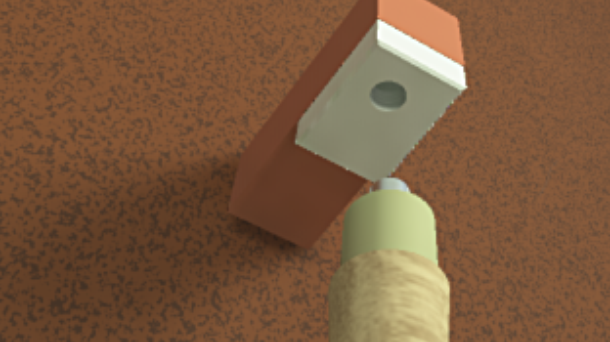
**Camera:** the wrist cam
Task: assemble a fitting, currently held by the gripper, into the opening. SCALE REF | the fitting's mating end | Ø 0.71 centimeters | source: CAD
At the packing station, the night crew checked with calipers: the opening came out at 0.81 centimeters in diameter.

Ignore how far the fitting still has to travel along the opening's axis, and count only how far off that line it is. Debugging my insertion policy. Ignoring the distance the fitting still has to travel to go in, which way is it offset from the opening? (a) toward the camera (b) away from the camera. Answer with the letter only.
a
